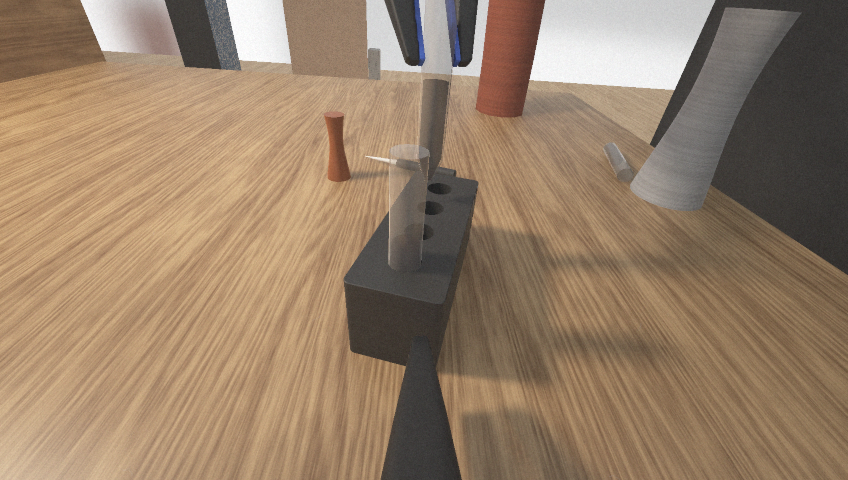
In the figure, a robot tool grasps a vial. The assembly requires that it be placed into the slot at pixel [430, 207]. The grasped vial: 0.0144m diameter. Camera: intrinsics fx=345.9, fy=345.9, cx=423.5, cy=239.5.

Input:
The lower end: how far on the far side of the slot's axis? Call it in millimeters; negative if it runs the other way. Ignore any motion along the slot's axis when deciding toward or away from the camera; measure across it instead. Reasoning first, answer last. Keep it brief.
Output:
Lower end at (428, 180), slot at (430, 207)
Gap along the axis ≈ 12.0 mm
Pushed straight in, it lands at (426, 199)
Its miss has a component of 8.0 px away from the camera
Scale that way ≈ 0.87 px/mm
Offset = 8.0 / 0.87 = 9.2 mm
Answer: 9.2
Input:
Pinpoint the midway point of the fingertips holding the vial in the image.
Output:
(439, 63)
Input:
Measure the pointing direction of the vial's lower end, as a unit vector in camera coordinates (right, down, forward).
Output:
[-0.07, 0.81, 0.58]
